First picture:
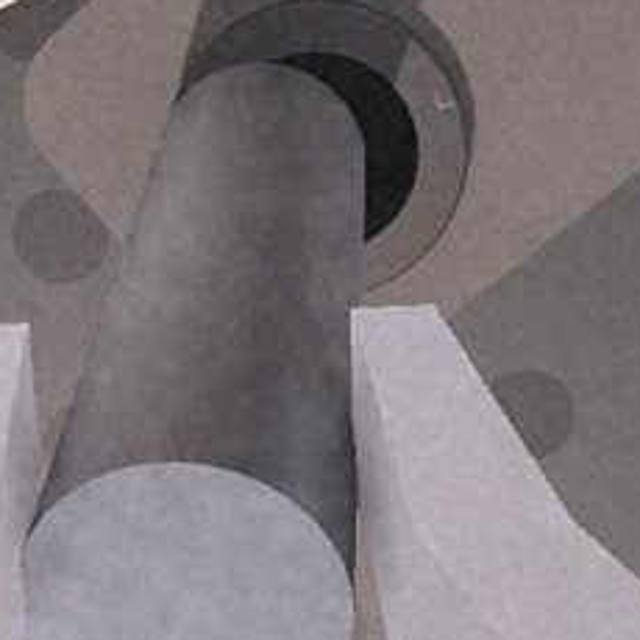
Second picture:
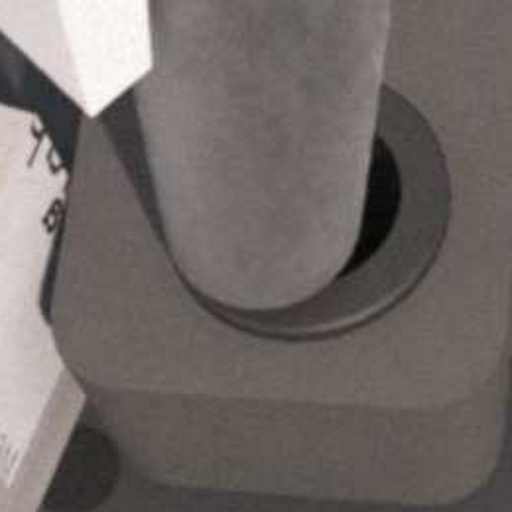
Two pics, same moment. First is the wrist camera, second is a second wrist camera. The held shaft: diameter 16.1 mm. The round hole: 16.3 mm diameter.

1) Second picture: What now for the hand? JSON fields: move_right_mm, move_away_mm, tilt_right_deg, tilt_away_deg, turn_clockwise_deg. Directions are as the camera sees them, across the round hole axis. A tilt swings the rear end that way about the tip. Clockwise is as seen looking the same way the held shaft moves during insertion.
{"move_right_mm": 3.6, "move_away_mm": 2.0, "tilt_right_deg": -5, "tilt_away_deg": 8, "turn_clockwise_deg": 0}
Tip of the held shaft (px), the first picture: [260, 163]
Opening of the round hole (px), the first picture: [315, 155]
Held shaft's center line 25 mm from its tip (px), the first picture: [236, 301]
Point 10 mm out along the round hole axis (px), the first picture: [310, 181]
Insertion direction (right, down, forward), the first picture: [0.12, -0.30, 0.95]
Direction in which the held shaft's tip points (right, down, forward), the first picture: [0.12, -0.45, 0.88]
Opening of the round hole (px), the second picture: [302, 196]
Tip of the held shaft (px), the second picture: [261, 213]
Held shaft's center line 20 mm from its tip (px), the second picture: [257, 115]
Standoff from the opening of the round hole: 3.1 mm
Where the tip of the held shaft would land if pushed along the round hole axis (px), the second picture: [265, 229]
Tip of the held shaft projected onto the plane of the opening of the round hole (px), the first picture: [262, 155]

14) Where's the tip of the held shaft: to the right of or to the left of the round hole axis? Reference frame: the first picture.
Left

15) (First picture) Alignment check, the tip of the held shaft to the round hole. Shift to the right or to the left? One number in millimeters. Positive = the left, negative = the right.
-4.1
